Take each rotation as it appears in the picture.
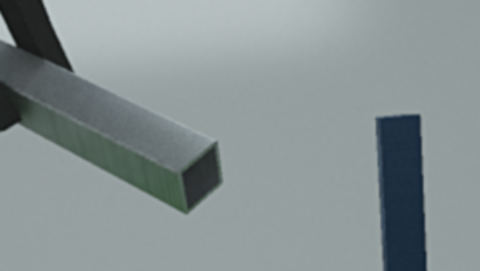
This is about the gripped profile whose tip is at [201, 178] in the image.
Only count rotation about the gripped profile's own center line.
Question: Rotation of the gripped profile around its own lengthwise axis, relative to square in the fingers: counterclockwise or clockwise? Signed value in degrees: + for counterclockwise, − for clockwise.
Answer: 2.5
